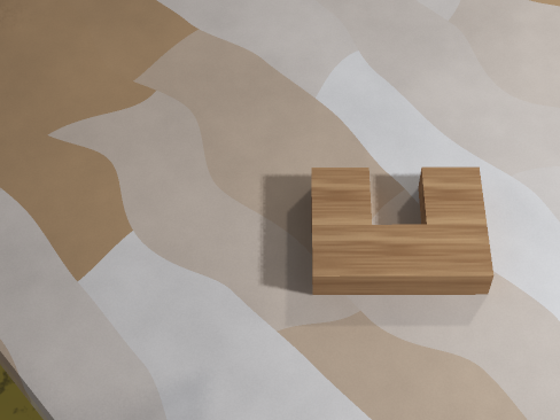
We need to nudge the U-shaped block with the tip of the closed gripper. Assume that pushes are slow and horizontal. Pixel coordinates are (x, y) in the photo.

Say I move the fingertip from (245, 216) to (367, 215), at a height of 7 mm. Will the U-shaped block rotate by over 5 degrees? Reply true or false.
true
